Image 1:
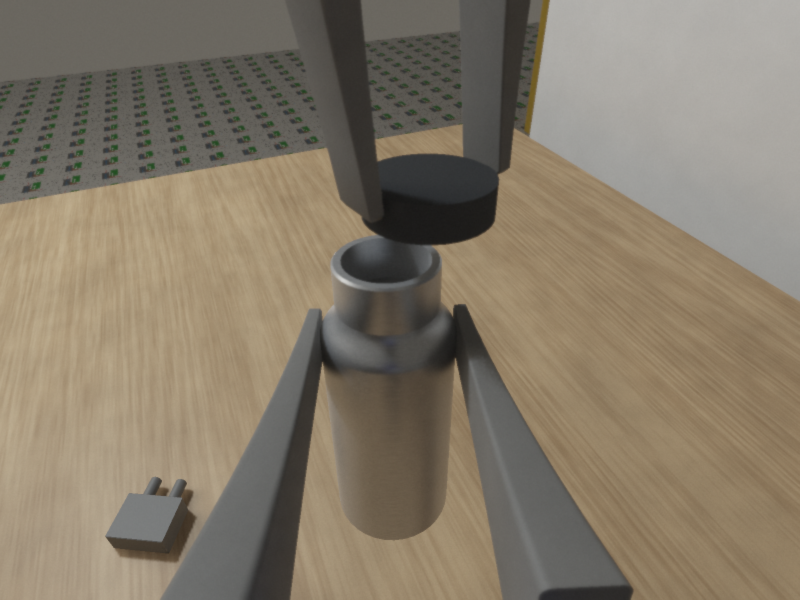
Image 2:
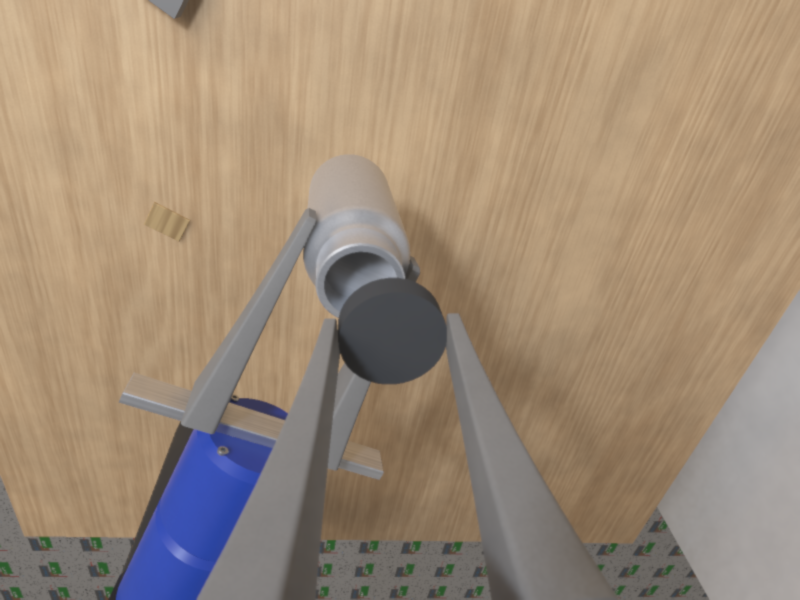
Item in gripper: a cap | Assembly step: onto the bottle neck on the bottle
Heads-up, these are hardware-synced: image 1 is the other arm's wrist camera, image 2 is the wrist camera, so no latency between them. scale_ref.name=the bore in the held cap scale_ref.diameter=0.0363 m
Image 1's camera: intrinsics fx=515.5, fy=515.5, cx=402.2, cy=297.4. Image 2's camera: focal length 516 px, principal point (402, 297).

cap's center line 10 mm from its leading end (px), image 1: (428, 181)
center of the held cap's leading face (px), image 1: (427, 214)
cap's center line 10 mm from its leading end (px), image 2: (393, 338)
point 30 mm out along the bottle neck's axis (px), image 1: (383, 165)
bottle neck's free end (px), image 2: (361, 285)
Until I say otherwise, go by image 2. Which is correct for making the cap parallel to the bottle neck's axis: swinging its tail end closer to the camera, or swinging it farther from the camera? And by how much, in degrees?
0°
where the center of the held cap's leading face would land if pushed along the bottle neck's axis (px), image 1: (426, 262)
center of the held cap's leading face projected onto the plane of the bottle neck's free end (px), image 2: (385, 302)
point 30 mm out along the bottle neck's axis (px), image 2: (366, 326)
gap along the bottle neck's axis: 16.1 mm
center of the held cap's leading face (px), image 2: (390, 323)
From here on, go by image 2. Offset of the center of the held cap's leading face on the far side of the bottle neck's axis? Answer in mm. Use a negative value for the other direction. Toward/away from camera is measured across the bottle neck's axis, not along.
9.5
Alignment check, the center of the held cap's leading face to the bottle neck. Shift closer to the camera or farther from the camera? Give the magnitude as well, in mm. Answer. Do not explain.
9.5 mm closer
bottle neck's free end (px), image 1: (386, 259)
